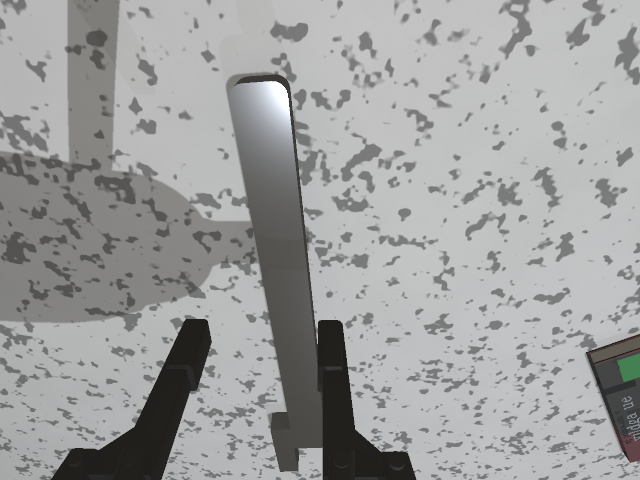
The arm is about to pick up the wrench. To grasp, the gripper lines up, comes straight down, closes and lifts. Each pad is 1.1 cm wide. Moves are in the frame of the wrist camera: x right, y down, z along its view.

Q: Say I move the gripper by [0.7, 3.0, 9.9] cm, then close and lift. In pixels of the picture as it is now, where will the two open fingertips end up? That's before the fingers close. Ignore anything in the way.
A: [262, 342] and [329, 343]

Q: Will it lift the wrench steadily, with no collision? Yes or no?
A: Yes

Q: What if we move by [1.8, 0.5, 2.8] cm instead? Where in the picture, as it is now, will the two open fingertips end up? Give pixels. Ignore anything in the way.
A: [264, 328] and [355, 329]

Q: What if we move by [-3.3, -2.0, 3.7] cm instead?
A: [163, 273] and [250, 273]

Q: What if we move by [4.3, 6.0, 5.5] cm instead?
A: [318, 419] and [398, 420]

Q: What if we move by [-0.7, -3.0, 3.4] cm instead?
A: [215, 253] and [304, 254]
